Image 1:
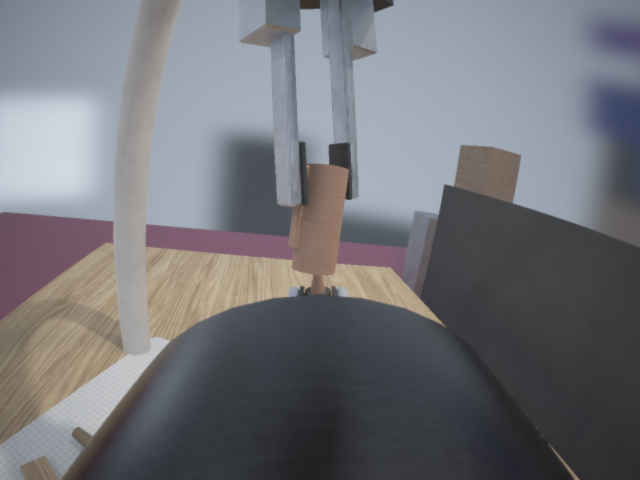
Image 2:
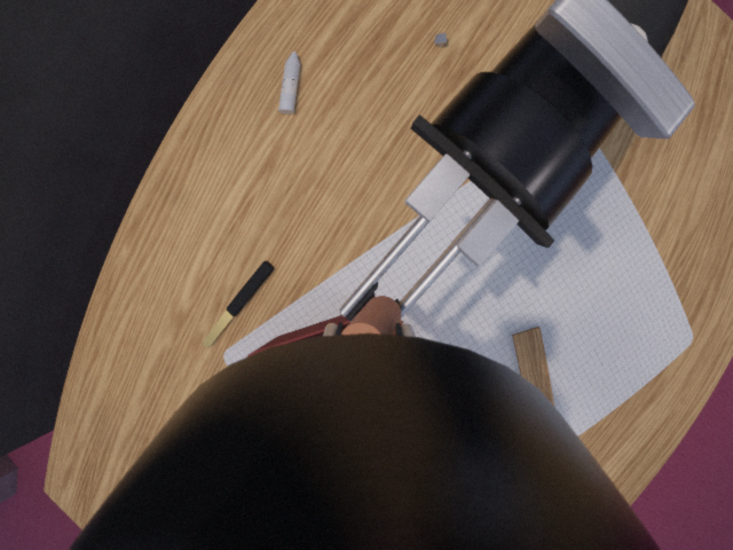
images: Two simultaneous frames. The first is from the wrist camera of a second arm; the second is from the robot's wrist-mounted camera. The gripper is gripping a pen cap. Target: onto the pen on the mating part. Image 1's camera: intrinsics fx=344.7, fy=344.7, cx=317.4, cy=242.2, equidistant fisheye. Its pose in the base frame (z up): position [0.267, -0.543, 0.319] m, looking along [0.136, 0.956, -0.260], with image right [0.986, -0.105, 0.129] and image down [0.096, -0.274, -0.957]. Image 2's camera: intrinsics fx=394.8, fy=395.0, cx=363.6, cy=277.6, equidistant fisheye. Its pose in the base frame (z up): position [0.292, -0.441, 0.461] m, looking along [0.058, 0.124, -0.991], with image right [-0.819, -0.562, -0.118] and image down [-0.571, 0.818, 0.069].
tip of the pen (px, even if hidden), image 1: [317, 272]
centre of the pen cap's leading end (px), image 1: [313, 270]
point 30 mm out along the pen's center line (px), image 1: [318, 207]
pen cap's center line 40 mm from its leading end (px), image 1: [325, 175]
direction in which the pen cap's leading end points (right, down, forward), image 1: [-0.13, 0.99, 0.08]
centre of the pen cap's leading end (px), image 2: [382, 313]
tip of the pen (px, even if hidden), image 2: [361, 328]
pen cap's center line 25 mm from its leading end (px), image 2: [371, 330]
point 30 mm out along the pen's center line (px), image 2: [360, 347]
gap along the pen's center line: 5.8 mm
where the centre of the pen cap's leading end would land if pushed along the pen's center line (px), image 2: [382, 310]
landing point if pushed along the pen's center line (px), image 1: [313, 283]
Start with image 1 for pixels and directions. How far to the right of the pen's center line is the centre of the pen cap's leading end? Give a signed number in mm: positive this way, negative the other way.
-2.1
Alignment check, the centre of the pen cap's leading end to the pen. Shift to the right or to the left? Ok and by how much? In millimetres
right, 2.1 mm
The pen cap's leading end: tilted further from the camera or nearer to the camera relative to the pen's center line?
nearer
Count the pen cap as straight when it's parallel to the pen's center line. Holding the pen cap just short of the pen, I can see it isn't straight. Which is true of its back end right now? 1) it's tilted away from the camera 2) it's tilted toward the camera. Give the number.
1
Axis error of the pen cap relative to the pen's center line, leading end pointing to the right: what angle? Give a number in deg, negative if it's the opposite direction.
-8
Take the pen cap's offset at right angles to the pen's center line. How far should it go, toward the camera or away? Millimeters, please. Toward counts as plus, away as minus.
-13.8 mm
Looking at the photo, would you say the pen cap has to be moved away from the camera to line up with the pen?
Yes
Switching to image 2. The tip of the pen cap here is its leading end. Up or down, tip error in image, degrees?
Up 3°
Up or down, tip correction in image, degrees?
Down 3°
